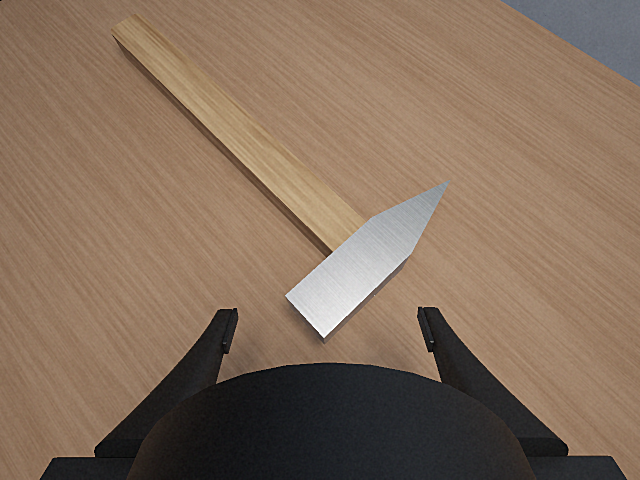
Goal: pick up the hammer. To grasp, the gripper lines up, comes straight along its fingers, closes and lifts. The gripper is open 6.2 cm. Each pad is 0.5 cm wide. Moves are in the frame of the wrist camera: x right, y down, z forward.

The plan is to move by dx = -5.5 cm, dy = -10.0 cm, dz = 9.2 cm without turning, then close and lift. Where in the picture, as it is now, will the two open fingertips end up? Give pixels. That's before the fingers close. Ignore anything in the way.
[176, 111] and [283, 109]

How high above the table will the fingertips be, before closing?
1.7 cm

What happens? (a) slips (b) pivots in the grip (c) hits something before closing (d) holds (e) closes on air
a

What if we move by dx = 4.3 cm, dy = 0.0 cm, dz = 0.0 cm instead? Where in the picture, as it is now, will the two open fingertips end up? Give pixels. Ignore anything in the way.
[360, 313] and [540, 311]

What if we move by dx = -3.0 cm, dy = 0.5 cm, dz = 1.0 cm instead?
[162, 322] and [329, 321]

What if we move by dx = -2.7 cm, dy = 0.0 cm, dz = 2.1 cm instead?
[181, 303] and [336, 301]

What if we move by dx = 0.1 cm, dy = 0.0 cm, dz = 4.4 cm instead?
[259, 295] and [395, 293]
